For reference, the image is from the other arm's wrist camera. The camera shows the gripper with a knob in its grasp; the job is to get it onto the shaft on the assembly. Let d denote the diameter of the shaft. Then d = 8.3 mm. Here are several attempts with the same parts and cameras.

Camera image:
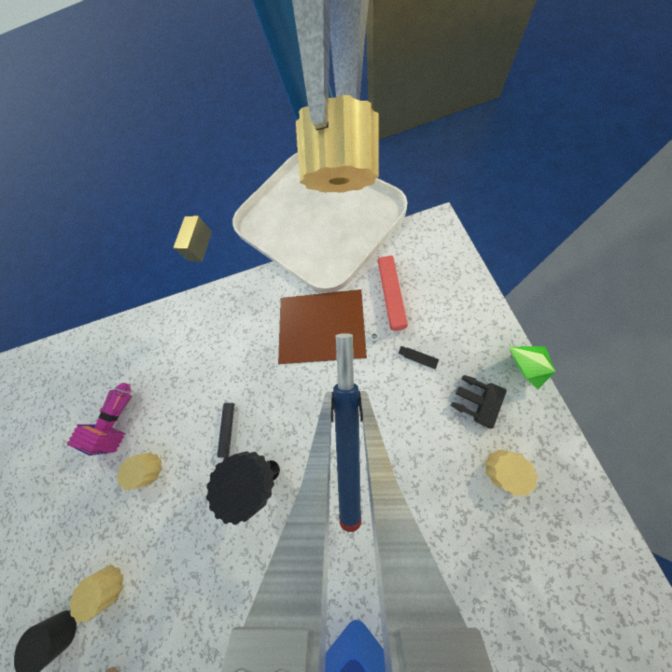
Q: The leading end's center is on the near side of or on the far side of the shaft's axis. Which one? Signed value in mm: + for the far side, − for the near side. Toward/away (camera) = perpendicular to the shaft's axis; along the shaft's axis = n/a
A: 0.0

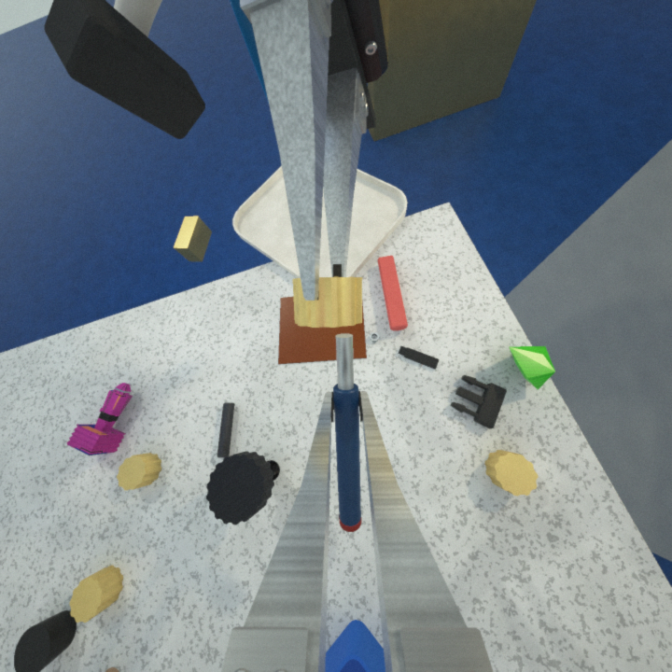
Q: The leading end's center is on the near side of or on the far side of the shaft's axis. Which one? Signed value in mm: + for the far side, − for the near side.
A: 2.1

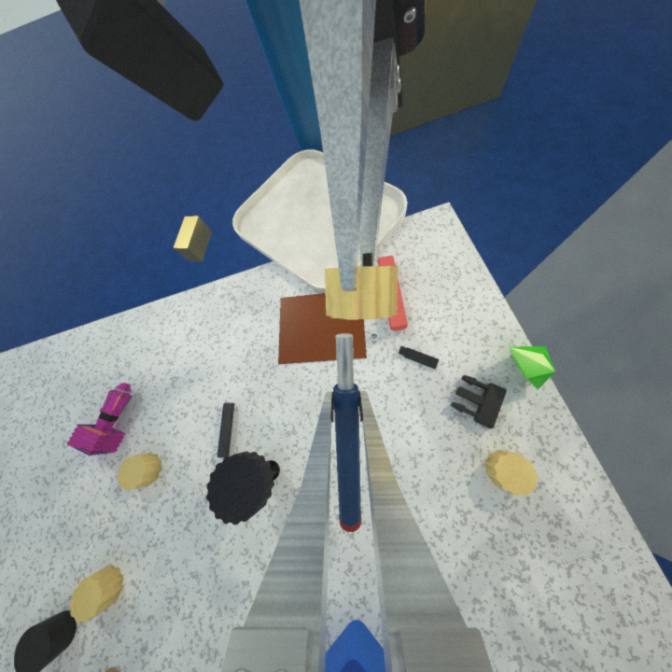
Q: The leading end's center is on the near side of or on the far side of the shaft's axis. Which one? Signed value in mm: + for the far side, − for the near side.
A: -1.3

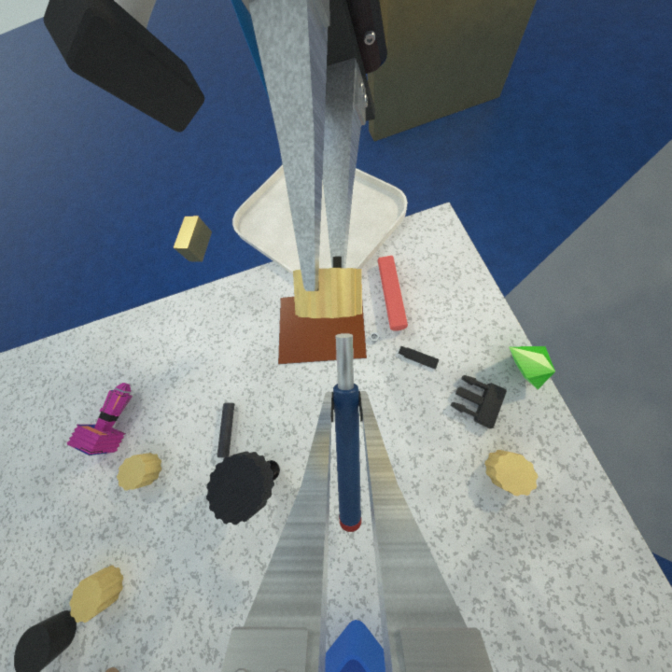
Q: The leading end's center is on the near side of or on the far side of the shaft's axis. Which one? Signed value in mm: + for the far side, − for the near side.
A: 4.8

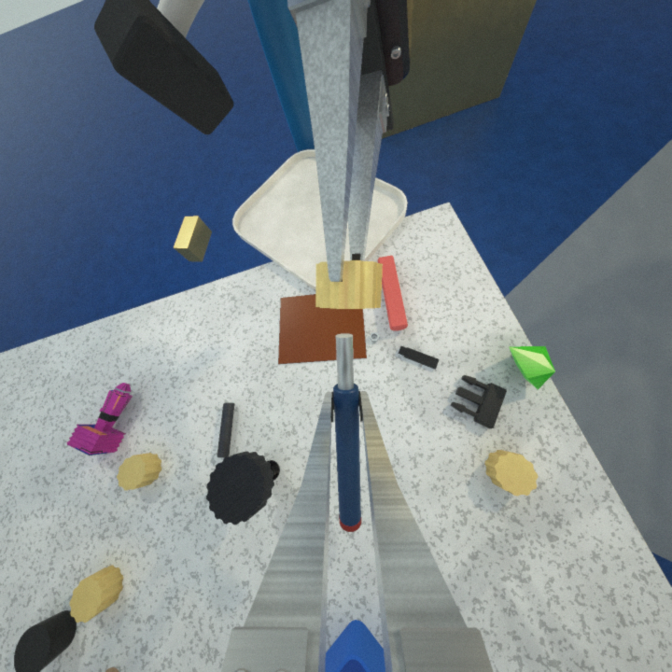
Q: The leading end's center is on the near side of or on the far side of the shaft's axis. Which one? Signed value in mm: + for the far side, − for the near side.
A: 9.3
